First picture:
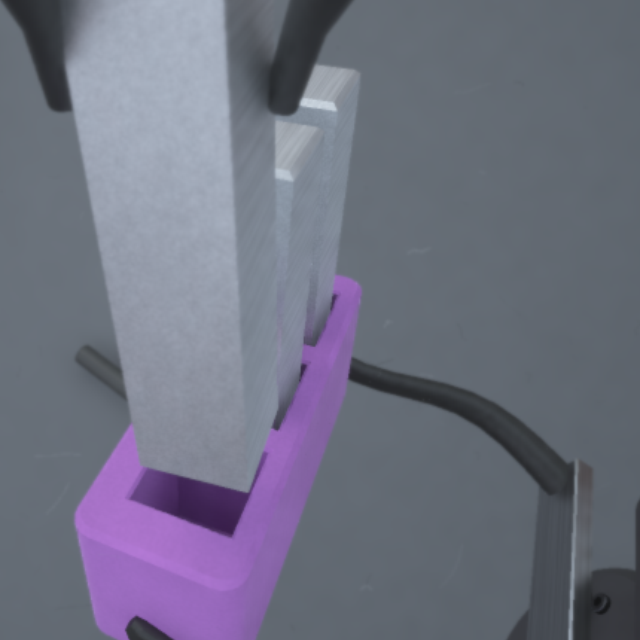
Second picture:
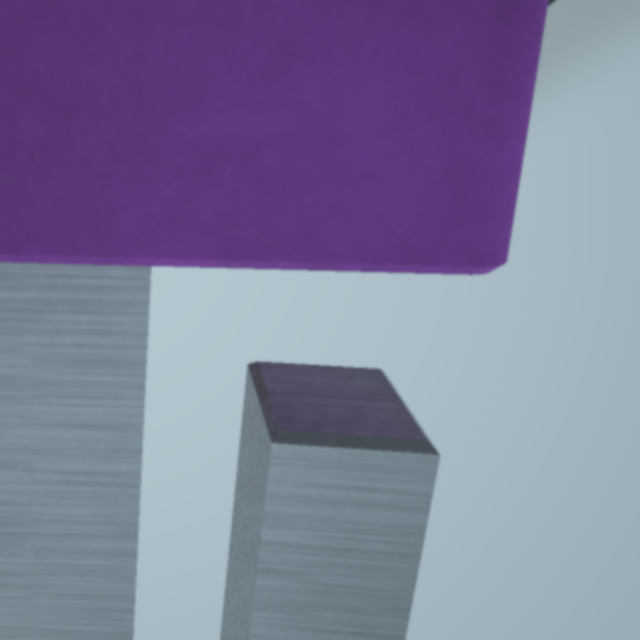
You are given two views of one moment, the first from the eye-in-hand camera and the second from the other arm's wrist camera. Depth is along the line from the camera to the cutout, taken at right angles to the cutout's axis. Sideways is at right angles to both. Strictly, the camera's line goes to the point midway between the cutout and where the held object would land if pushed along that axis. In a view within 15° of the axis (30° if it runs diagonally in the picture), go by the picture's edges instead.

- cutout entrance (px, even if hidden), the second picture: (286, 236)
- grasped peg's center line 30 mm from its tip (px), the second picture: (307, 593)
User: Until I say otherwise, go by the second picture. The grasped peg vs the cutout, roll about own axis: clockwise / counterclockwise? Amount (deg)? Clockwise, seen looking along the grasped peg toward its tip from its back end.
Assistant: counterclockwise, 4 deg
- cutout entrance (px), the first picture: (200, 473)
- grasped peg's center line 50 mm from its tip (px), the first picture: (187, 179)
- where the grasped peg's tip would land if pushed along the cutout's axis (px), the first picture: (211, 507)
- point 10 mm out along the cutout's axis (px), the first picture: (200, 439)
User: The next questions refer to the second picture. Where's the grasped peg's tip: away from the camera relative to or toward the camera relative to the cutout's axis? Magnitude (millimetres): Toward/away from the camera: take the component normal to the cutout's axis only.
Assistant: toward, 2.5 mm
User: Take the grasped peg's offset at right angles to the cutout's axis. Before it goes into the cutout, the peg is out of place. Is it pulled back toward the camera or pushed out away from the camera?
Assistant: Pulled back
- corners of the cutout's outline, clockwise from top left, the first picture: (174, 419), (268, 450), (231, 536), (129, 496)
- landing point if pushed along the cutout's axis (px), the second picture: (350, 248)
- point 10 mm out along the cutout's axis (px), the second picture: (279, 312)
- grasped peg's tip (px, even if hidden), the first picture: (211, 440)
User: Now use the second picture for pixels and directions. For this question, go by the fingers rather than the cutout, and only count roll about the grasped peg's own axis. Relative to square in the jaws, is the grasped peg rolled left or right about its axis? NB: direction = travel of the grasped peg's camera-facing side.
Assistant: right
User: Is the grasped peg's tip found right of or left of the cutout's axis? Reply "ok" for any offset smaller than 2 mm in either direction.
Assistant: right
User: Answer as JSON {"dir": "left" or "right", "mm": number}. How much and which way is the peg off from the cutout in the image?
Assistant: {"dir": "right", "mm": 7.4}
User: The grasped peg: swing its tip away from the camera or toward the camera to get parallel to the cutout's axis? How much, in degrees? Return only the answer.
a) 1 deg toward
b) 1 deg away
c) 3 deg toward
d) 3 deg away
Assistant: d
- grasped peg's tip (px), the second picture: (334, 396)
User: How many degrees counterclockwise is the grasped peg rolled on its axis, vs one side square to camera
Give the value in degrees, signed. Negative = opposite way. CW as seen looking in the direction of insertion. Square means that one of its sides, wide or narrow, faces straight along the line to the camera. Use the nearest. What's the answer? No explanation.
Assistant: -18
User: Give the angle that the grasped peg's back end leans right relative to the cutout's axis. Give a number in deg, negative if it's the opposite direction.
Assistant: -1
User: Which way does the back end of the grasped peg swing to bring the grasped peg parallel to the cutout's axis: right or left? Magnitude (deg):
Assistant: right, 1 deg
